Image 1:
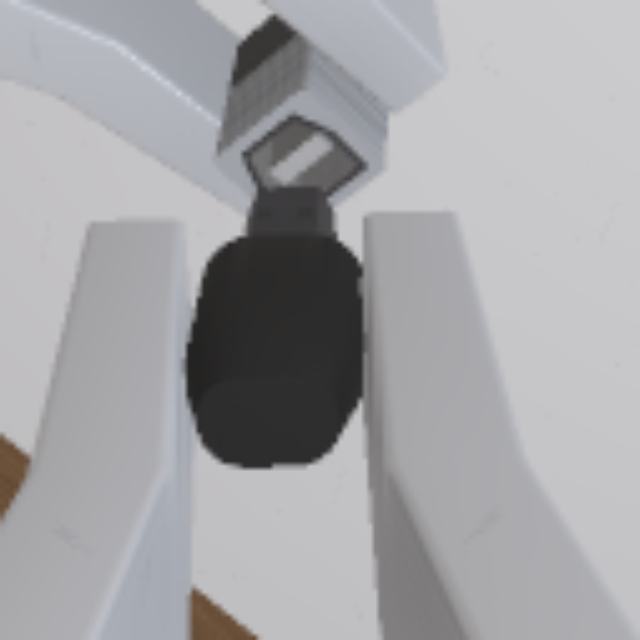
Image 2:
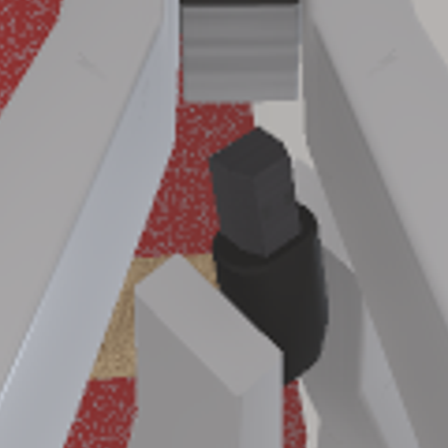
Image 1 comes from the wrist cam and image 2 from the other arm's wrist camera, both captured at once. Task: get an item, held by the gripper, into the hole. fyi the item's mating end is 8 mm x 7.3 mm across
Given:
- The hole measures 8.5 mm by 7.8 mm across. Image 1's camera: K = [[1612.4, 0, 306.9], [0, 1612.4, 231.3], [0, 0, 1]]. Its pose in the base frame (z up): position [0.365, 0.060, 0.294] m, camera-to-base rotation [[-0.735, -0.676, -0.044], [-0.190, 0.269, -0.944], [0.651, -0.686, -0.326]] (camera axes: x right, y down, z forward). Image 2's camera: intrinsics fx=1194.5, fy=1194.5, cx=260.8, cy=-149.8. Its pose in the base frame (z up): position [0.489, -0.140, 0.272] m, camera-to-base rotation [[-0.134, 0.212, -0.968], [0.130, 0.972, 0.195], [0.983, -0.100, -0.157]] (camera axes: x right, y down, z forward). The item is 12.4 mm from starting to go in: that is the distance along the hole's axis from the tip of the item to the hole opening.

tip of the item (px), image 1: (291, 222)
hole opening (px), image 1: (299, 164)
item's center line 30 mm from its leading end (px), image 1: (270, 399)
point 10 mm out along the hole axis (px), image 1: (292, 222)
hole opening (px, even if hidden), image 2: (241, 66)
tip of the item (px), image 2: (252, 153)
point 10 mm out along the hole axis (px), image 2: (242, 131)
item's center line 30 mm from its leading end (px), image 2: (280, 339)
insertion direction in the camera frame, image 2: [0.00, -0.87, -0.50]
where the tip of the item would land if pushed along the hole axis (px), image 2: (251, 72)
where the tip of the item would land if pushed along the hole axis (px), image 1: (300, 150)
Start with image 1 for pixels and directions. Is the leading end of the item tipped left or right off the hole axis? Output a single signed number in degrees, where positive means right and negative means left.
0
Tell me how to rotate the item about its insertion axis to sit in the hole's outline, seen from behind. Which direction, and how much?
Counterclockwise, 39 degrees
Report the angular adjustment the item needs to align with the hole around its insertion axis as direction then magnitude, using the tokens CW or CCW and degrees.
CCW 39
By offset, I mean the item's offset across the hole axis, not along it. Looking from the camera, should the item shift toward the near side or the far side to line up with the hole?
Far side
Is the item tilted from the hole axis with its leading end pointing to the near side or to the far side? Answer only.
far side
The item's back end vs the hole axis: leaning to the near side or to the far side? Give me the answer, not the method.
near side
